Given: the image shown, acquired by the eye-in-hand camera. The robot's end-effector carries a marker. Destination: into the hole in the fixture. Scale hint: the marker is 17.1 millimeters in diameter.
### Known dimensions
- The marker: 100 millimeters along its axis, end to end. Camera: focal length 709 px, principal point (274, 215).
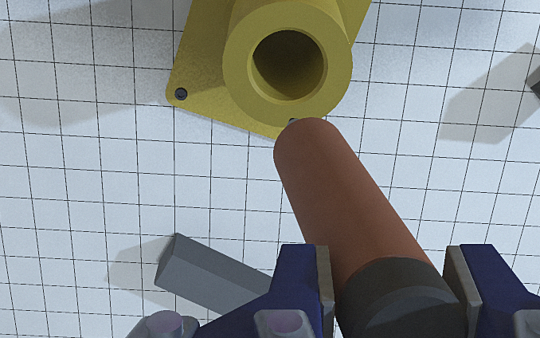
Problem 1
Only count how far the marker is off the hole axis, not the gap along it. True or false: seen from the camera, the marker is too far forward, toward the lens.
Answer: False

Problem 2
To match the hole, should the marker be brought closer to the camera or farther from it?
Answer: Closer

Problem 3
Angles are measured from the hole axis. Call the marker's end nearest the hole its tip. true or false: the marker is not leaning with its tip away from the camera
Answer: false

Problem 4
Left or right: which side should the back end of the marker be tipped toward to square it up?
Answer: Left

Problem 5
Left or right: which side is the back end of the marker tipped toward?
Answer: Right

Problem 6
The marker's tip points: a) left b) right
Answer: a
